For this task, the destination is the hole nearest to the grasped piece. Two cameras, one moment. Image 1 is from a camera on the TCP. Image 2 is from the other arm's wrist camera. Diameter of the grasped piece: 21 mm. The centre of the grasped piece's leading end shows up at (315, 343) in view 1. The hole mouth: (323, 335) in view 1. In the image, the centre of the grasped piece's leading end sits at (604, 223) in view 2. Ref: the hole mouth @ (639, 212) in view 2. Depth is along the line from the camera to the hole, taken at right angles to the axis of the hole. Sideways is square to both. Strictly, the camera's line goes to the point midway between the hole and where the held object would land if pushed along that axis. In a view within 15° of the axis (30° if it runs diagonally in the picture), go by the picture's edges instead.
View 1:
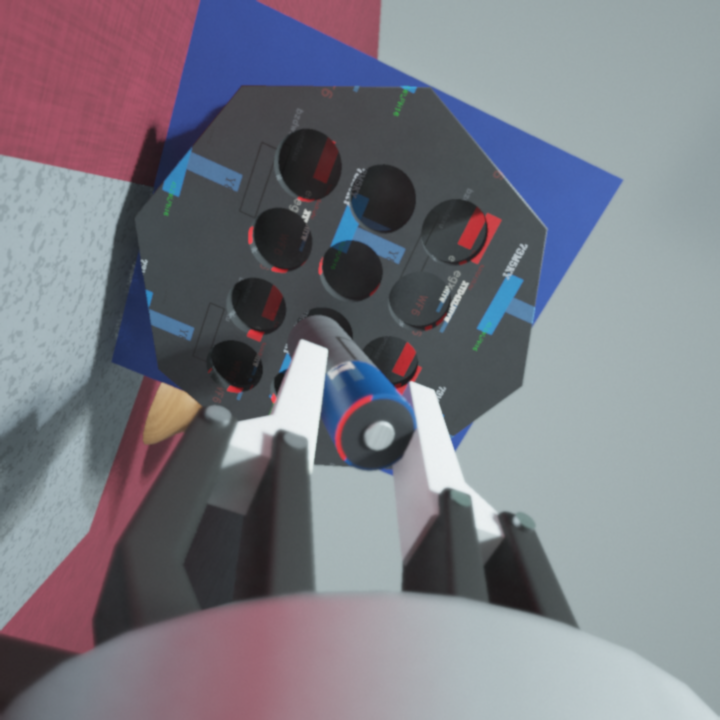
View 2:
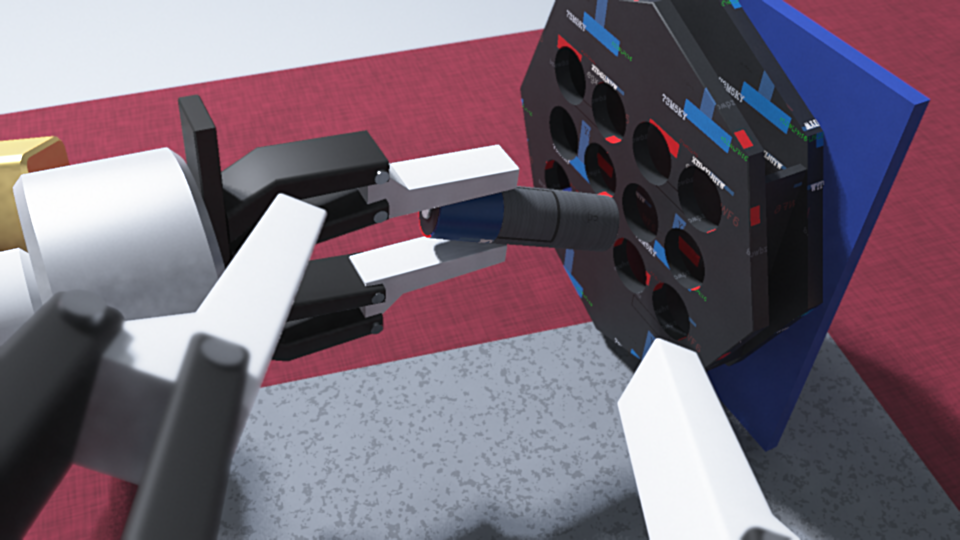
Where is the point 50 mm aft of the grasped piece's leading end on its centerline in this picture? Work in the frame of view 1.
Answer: (354, 400)
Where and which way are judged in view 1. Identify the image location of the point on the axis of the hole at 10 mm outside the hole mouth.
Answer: (319, 345)
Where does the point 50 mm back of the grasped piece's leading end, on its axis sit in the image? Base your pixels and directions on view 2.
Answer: (482, 212)
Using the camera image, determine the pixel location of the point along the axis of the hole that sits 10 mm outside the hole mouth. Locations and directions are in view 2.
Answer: (617, 220)
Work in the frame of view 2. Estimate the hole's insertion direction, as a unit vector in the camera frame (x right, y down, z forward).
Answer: [0.89, -0.31, 0.34]
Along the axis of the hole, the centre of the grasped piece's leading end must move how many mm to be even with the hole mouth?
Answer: 14 mm
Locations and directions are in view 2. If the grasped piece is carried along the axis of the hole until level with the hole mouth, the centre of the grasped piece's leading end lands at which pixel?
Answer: (635, 212)
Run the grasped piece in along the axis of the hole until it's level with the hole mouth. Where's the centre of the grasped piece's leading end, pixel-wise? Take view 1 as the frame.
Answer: (321, 329)
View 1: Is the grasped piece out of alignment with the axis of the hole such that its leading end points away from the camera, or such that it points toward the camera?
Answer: away
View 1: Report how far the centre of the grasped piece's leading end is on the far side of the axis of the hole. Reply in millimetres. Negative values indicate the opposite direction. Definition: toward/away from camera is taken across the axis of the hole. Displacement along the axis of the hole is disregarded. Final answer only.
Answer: -2
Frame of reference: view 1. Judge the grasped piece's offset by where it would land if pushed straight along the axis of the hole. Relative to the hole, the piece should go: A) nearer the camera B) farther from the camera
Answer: B
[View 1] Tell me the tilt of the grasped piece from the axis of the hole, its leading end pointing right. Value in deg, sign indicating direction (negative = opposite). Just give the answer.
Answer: -18
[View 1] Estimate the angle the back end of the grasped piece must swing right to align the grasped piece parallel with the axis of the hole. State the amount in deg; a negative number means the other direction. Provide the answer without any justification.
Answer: -18
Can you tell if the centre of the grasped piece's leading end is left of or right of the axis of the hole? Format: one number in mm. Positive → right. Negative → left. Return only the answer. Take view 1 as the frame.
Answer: -2
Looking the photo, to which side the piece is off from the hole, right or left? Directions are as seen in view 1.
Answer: Left
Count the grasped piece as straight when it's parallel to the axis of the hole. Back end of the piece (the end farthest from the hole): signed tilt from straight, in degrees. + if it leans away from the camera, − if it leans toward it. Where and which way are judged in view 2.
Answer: -6°
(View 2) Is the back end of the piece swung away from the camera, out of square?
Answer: No
